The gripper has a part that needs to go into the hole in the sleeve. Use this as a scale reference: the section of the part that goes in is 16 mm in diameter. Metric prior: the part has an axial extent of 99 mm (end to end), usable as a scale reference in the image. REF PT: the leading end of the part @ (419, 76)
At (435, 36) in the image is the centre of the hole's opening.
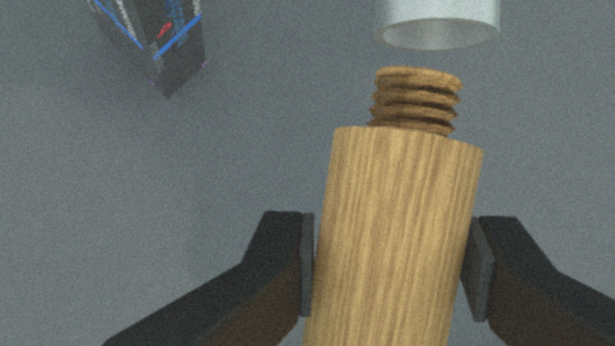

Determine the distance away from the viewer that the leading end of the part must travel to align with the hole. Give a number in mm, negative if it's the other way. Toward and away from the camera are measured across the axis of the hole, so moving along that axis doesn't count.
-11.5
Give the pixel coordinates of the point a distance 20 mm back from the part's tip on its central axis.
(399, 188)
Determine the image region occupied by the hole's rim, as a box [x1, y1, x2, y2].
[382, 20, 490, 49]
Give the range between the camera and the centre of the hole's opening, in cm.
11.7 cm
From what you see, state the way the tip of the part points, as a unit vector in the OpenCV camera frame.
[0.16, -0.99, -0.05]
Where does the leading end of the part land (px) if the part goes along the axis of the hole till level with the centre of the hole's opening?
(419, 54)
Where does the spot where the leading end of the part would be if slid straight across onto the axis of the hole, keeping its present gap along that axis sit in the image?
(435, 60)
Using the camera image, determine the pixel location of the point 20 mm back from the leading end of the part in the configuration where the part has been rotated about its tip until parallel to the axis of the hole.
(415, 189)
